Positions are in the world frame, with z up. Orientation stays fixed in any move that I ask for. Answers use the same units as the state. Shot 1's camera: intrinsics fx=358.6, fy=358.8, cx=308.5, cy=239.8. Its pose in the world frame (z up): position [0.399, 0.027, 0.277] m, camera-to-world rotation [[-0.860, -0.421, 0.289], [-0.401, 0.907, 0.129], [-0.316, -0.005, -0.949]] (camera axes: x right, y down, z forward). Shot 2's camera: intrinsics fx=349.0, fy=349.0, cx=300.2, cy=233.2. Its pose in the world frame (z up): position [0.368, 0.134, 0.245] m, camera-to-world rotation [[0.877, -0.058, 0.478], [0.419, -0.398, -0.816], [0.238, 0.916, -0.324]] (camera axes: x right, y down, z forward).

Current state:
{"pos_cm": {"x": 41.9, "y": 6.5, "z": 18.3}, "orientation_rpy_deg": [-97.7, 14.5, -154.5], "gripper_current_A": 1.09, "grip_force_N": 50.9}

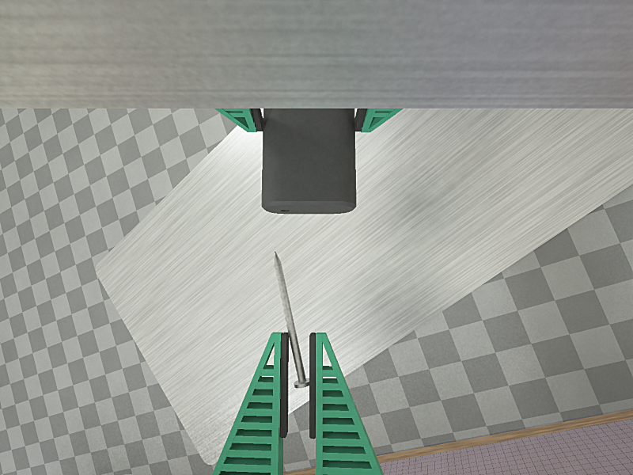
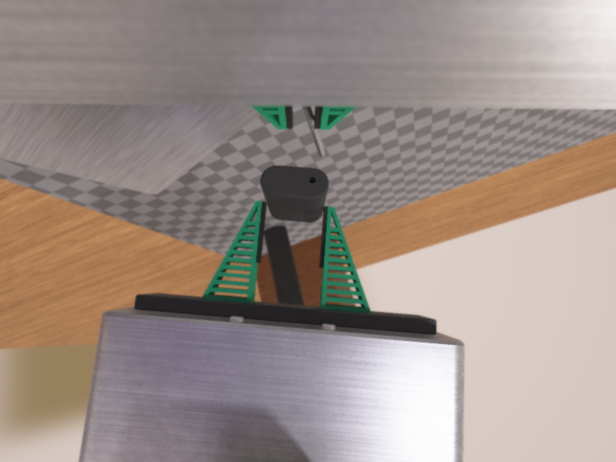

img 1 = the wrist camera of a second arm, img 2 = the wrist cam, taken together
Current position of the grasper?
{"x": 41.9, "y": 6.5, "z": 18.3}
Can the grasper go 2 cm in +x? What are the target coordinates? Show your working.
Now at {"x": 41.9, "y": 6.5, "z": 18.3}
Move by {"x": 2.0, "y": 0.0, "z": 0.0}
x: 41.9 + 2.0 = 43.9
y: 6.5 + 0.0 = 6.5
z: 18.3 + 0.0 = 18.3
Answer: {"x": 43.9, "y": 6.5, "z": 18.3}
